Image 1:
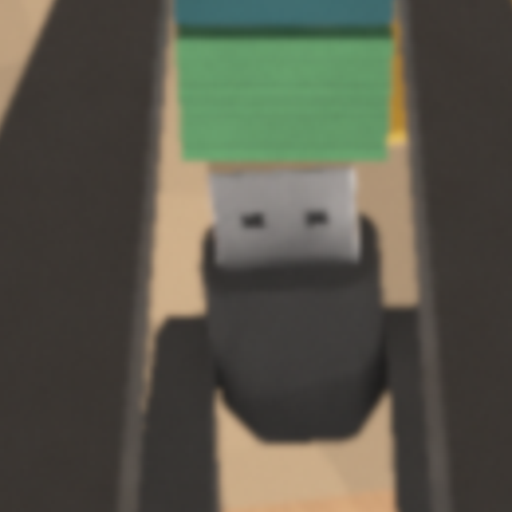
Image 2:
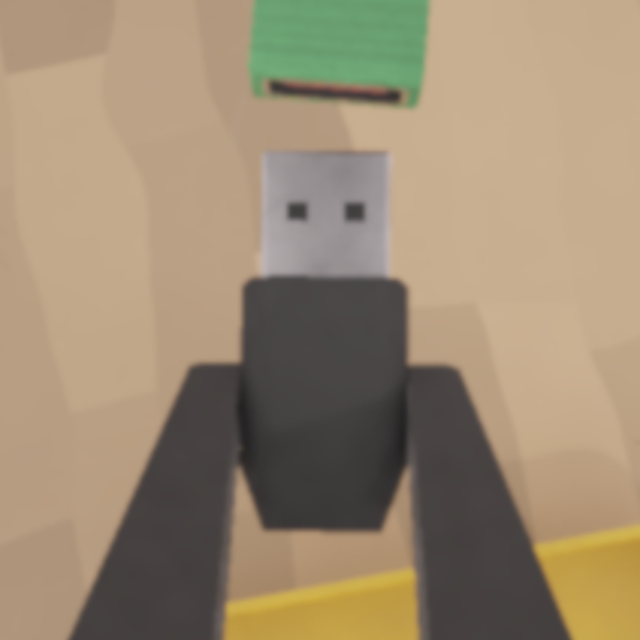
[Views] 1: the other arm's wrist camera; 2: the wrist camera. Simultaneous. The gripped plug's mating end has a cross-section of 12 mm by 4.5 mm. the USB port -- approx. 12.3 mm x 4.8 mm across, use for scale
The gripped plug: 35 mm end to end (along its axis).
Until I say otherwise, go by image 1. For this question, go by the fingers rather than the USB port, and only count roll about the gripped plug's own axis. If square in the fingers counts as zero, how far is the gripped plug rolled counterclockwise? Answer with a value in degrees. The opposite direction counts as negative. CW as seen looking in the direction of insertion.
0
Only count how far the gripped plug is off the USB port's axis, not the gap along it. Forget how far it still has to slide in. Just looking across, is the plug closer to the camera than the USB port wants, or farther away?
farther away
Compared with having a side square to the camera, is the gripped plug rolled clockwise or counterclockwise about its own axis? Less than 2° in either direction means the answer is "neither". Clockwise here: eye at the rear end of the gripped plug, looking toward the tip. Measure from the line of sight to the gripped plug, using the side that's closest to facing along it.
Counterclockwise
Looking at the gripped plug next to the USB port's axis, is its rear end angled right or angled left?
Right
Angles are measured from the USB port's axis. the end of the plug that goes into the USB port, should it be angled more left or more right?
right
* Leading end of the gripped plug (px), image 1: (279, 152)
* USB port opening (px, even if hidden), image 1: (284, 126)
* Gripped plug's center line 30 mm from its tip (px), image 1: (303, 377)
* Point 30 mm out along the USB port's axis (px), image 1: (284, 367)
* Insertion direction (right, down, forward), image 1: [0.00, -0.76, -0.65]
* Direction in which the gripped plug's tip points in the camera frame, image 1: [-0.07, -0.75, -0.66]
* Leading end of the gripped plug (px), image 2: (326, 156)
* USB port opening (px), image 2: (335, 92)
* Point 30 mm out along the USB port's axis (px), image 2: (309, 413)
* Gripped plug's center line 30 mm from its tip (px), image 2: (322, 473)
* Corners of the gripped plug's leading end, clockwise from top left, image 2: (262, 150), (391, 151), (388, 161), (264, 160)
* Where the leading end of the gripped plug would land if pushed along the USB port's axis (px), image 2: (331, 99)
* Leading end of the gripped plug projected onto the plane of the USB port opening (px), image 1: (279, 104)
